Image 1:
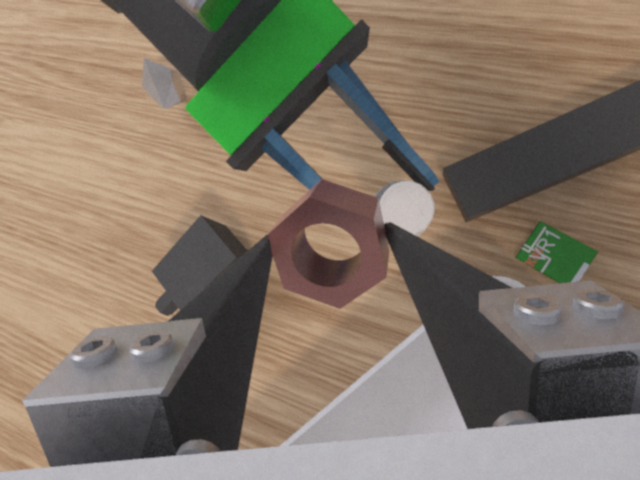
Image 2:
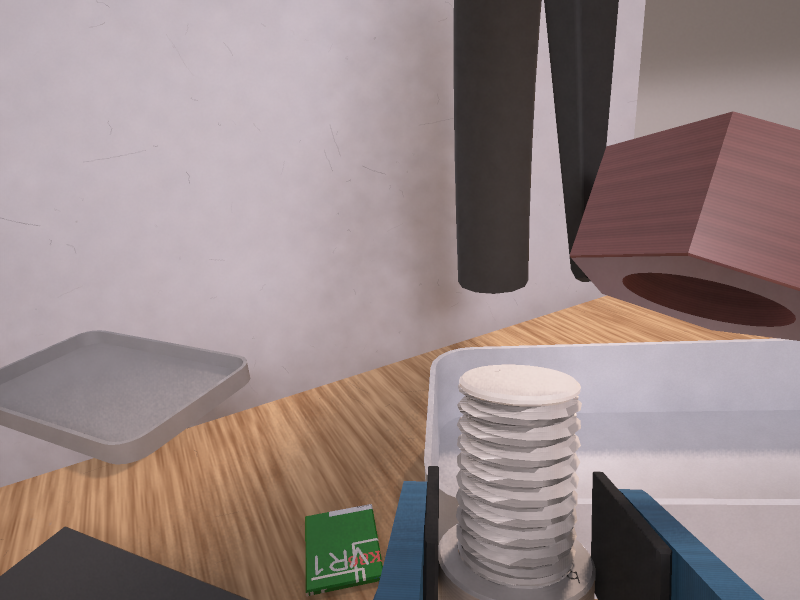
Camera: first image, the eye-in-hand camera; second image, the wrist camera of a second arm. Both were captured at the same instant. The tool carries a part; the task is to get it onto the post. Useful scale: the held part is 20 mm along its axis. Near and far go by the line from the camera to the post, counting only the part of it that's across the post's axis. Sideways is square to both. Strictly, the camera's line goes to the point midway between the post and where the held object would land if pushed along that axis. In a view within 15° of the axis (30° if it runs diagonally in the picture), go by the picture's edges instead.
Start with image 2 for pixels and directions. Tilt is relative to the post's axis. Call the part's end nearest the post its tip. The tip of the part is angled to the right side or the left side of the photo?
It is angled to the left side.

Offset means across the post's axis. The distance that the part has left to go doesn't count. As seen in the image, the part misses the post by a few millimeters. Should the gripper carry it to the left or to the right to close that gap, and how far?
To the left, 30 mm

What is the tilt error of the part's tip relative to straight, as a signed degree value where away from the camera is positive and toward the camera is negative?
-19°

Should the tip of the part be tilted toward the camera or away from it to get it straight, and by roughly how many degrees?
Away from the camera, 19°

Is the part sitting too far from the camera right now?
No

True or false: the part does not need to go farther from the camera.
False
